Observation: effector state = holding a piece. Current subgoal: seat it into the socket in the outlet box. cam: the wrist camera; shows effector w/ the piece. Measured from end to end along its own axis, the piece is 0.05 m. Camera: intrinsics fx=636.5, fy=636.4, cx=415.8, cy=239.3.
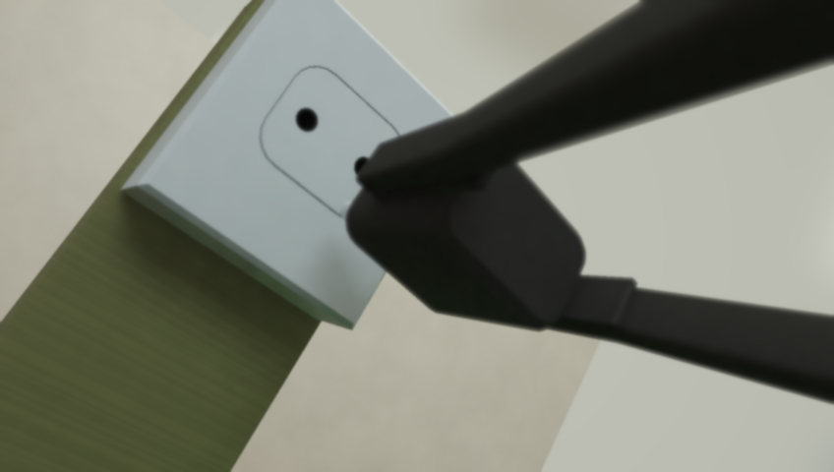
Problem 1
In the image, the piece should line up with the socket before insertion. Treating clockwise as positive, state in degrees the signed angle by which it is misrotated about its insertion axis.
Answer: +3.4°

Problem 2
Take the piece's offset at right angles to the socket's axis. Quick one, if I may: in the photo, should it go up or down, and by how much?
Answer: Up, 23 mm

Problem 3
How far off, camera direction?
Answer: 2 mm too far from the camera.
